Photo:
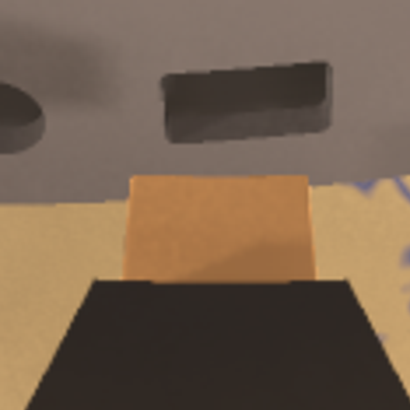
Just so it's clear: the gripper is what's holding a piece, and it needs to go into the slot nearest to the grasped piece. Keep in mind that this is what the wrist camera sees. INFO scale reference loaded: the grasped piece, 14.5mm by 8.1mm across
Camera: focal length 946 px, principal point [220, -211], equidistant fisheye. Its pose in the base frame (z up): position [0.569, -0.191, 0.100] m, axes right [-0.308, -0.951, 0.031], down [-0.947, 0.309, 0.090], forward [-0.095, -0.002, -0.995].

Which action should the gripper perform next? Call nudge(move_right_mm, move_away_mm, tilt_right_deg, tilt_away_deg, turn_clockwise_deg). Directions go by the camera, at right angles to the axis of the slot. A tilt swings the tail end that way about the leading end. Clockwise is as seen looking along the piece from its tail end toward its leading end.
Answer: nudge(3.2, 0.0, 3, -1, -3)
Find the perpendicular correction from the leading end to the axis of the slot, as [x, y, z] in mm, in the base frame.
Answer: [-0.7, -3.2, 0.0]
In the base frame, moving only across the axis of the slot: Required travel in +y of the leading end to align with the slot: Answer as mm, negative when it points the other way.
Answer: -3.2
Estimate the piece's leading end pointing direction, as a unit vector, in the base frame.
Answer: [0.34, -0.14, -0.93]
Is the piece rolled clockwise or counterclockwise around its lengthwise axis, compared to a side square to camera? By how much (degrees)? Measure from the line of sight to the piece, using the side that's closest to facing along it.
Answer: 0°
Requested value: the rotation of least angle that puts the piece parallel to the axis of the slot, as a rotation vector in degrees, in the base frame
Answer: [3, 0, 1]
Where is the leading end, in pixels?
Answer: [219, 205]
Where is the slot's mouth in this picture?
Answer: [247, 104]
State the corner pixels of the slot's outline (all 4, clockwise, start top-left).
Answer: [156, 74], [332, 59], [331, 131], [166, 145]
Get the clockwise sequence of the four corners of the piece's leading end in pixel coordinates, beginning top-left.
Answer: [130, 174], [308, 174], [303, 231], [136, 231]
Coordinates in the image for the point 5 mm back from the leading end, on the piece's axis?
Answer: [219, 252]
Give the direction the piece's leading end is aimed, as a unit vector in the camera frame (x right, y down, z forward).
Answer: [0.00, -0.45, 0.89]
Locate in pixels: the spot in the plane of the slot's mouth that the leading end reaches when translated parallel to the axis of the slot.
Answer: [212, 107]
